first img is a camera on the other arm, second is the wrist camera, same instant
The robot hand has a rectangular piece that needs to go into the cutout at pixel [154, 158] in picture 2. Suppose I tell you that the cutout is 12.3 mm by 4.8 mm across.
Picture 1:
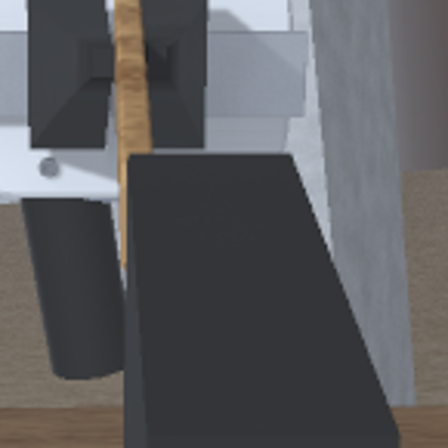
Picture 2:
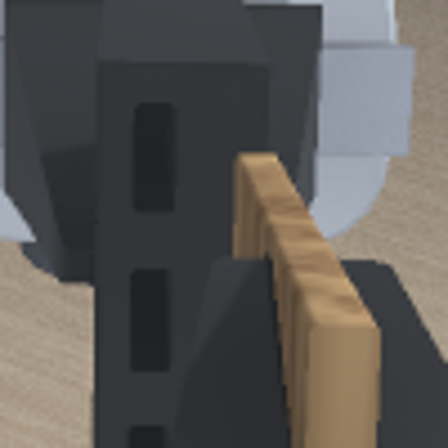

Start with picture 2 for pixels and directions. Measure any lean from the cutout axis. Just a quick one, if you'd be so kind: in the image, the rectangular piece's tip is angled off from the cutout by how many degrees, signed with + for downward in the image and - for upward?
+5°
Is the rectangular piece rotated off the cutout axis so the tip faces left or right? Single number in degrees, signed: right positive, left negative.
0
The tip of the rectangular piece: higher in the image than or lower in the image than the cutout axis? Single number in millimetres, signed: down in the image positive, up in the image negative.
3.3
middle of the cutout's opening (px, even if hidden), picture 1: [229, 236]
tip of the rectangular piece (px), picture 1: [138, 229]
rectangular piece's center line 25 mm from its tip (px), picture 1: [133, 147]
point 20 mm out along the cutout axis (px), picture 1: [216, 178]
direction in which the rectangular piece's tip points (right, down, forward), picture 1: [0.00, 0.62, -0.79]
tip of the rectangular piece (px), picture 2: [255, 209]
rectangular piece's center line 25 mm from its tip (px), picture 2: [272, 250]
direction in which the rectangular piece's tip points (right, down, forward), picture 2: [0.00, -0.18, 0.98]
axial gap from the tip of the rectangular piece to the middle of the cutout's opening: 10.0 mm
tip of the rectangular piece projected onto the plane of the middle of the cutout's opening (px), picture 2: [249, 187]
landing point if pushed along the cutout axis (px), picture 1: [140, 260]
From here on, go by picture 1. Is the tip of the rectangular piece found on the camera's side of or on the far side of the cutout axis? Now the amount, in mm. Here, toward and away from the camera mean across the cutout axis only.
1.1 mm to the far side
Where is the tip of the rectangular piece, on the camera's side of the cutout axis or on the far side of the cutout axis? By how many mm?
1.1 mm to the far side
